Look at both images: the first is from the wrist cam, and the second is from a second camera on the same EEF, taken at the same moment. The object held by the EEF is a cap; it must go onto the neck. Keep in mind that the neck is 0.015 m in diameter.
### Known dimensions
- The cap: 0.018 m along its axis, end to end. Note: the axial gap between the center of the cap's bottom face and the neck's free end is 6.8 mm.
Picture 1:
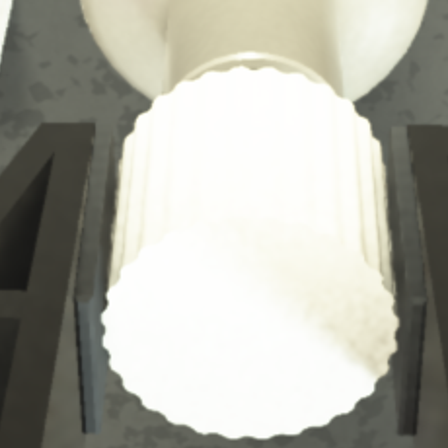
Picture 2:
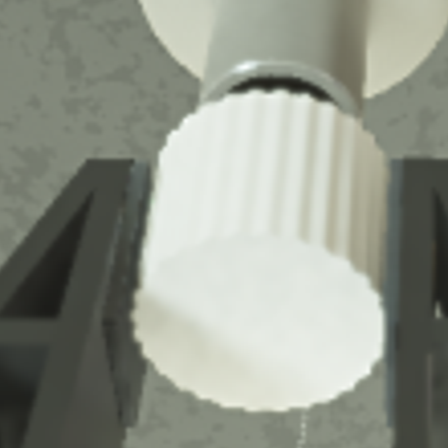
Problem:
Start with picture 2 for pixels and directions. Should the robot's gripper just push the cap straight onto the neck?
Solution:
Yes. It's lined up and straight, so slide it straight on.
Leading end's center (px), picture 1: x=251, y=178
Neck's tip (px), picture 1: x=252, y=133
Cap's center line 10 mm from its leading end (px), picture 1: x=250, y=261
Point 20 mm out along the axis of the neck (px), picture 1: x=251, y=298
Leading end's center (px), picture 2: x=274, y=182
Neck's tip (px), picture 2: x=279, y=128
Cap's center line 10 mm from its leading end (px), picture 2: x=266, y=261
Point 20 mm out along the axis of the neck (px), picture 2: x=261, y=283
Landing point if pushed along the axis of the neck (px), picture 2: x=280, y=133
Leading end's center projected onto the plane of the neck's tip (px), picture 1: x=252, y=126
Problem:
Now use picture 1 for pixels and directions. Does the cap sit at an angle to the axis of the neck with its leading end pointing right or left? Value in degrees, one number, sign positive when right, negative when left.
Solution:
0.2
